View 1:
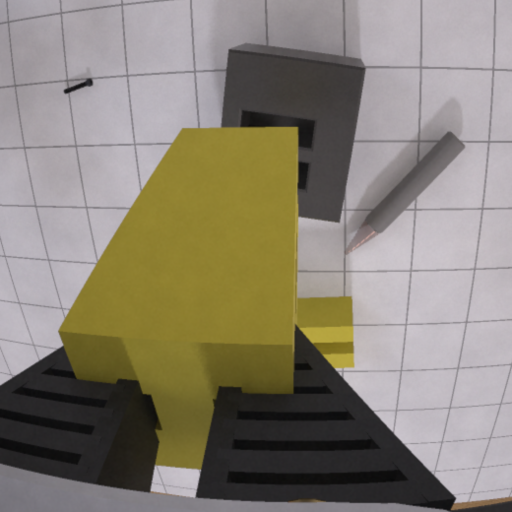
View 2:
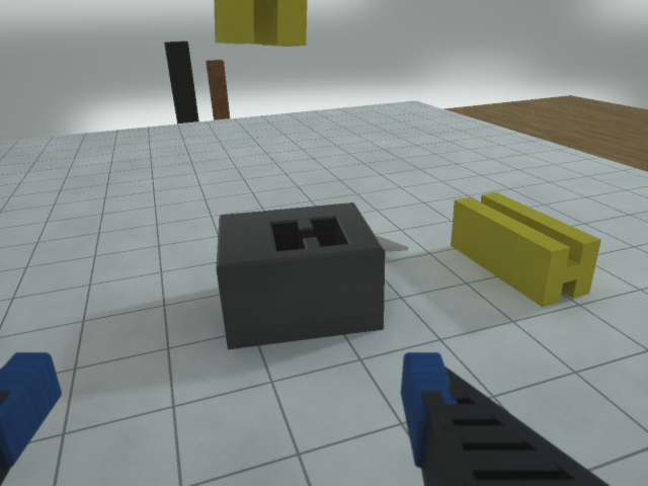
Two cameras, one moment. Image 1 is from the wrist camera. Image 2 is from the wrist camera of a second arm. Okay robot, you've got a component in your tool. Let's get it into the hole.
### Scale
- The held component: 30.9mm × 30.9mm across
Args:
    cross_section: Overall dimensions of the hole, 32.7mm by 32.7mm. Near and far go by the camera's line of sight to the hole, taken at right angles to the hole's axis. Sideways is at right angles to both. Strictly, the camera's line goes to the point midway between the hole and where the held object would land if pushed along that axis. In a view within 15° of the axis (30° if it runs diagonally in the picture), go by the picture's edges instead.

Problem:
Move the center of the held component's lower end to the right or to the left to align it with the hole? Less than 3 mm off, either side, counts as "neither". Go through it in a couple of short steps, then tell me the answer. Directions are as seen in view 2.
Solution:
Tip at [258, 44], hole at [308, 232]
Gap along the axis ≈ 83.9 mm
Pushed straight in, it lands at [274, 235]
Its miss has a component of 33.8 px to the left
Scale that way ≈ 2.12 px/mm
Offset = 33.8 / 2.12 = 15.9 mm
So: Right
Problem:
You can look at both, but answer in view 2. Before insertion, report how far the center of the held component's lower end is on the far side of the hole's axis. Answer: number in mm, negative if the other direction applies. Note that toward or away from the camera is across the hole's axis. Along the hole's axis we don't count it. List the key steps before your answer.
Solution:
View 2: tip at [258, 44], hole at [308, 232]
View 1: tip at [241, 180], hole at [273, 151]
Let g be the gap along the axis, d the offset away from view 2's camera, and s the offset to the right in view 2
s ≈ -15.9 mm
In view 2 it looks 75.8 mm out along the axis: 0.91 g + 0.4 d + 0.01 s = 75.8
In view 1 it looks -4.8 mm across the axis (right is positive): 0.98 d + 0.2 s = -4.8
Solving: g = 84.2 mm, d = -1.7 mm
So: -1.7
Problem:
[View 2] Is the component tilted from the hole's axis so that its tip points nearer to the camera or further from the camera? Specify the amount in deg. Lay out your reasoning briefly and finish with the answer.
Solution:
If it were straight, the component would be seen about 87° from end-on
It's seen about 92° from end-on
Its rear end leans 92 - 87 = 5° further from the camera, so its tip points nearer to the camera
So: Nearer, 5 degrees
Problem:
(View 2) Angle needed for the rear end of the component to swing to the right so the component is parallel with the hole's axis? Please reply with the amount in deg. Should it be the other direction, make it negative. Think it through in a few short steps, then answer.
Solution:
Tip at [258, 44]
10 mm back along its center line: [258, 16]
If it were straight, that would be at [256, 16]
The difference has a component of 2.2 px to the right
At about 2.57 px/mm, that's 2.2 / 2.57 = 0.9 mm
Its rear end leans asin(0.9 / 10) = 5° that way, so its tip points to the left
So: -5
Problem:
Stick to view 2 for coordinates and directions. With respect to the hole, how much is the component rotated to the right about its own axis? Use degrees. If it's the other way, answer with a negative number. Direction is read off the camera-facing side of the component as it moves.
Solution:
7
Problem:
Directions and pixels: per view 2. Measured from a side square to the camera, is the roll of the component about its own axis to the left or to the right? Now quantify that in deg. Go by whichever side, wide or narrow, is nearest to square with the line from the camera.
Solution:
Right, 10 degrees
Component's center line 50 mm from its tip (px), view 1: [213, 294]
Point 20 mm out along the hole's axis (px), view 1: [267, 164]
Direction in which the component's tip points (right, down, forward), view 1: [0.00, -0.42, 0.91]
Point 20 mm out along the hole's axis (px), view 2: [306, 192]
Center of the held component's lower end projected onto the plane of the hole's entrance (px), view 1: [277, 116]
